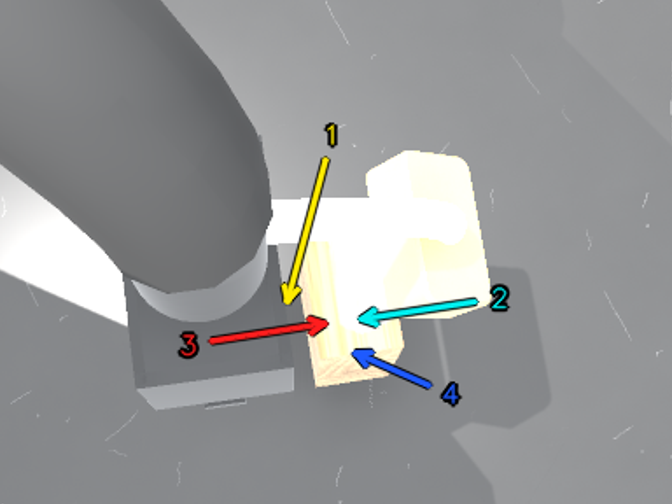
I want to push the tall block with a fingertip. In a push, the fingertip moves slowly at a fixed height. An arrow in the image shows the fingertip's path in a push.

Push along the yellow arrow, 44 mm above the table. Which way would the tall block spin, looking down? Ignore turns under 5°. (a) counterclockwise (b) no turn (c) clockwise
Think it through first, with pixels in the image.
The push goes from (325, 159) to (287, 301).
In the image, it goes mostly down.
The center of mass is at (346, 308). Projected to the push's height, it's at (347, 304).
The push's line passes left of the center of mass.
Pushing down, left of the center of mass, turns it counterclockwise.
Answer: a
